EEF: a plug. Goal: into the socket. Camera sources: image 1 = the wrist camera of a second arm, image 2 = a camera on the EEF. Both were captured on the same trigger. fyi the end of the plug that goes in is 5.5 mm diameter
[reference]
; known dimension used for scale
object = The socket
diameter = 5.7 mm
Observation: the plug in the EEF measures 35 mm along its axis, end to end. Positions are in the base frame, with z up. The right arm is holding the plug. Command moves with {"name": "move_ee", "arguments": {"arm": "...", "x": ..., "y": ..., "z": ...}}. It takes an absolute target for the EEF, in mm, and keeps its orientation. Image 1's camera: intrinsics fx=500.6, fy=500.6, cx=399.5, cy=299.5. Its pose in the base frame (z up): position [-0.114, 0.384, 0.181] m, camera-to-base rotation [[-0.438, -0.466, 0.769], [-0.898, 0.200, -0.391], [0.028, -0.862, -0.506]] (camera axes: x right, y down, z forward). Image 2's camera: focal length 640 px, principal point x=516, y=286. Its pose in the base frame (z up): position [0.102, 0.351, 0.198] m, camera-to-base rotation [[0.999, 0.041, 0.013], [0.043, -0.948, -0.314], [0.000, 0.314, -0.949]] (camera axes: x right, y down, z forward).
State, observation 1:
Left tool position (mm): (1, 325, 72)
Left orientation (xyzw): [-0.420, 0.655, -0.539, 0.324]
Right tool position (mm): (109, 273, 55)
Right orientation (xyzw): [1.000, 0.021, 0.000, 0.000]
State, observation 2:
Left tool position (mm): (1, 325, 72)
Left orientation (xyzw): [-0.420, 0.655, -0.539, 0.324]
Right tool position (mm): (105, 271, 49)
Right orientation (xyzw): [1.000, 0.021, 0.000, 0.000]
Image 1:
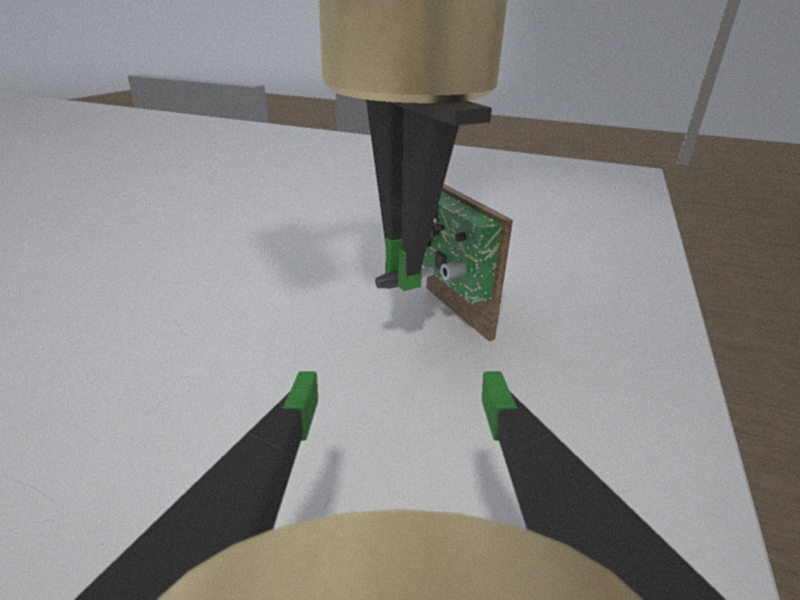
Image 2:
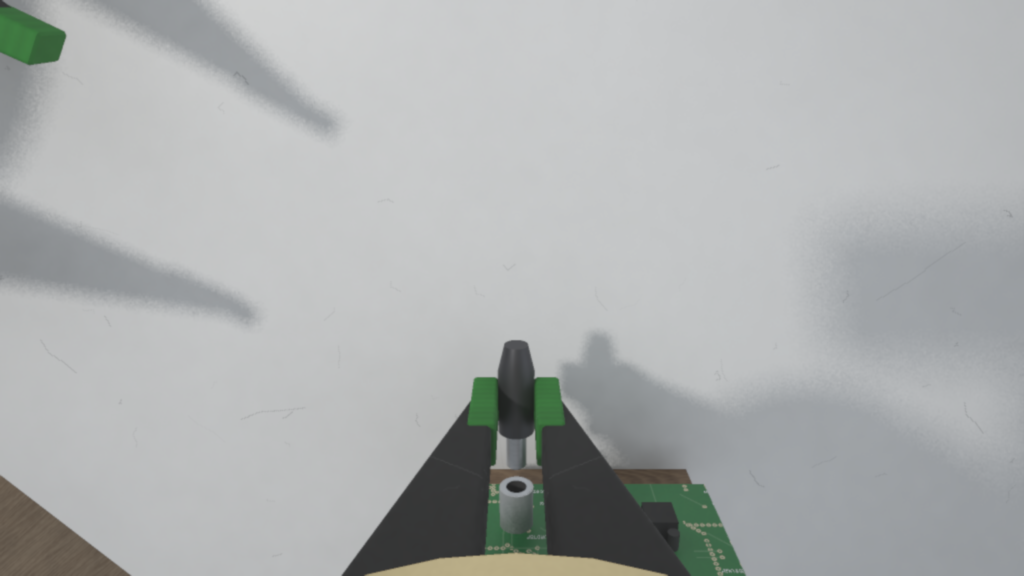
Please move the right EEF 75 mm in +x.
{"name": "move_ee", "arguments": {"arm": "right", "x": 180, "y": 271, "z": 49}}
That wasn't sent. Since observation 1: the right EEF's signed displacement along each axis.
(-4, -2, -6)
